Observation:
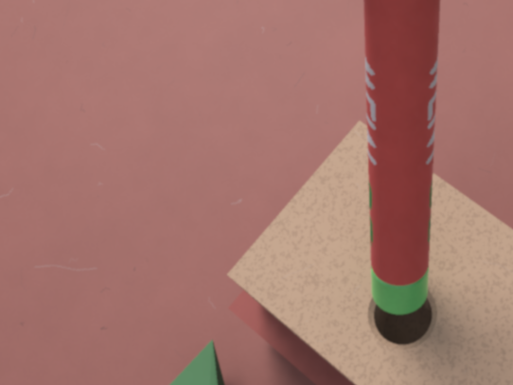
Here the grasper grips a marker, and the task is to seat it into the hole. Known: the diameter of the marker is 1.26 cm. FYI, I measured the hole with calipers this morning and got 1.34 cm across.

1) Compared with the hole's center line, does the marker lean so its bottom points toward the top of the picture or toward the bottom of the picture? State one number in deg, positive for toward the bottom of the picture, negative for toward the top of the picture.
+22
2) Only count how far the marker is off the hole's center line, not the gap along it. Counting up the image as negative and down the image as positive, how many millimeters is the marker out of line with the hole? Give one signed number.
-3.8 mm
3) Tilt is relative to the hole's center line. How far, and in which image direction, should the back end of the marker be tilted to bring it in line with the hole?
5° to the left
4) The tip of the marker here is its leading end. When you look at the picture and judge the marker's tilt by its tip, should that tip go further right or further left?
The tip should go further right.
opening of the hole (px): (402, 313)
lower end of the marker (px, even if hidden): (399, 293)
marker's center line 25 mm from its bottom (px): (400, 221)
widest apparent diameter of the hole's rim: 60 px
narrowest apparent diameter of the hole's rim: 58 px
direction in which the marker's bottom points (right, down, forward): [-0.01, 0.76, 0.65]
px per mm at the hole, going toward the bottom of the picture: 4.5
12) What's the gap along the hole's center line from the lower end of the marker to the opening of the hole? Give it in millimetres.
Hard to tell when looking along the axis: roughly 0 to 18 mm. A side view would settle it.
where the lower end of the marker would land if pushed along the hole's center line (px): (401, 296)
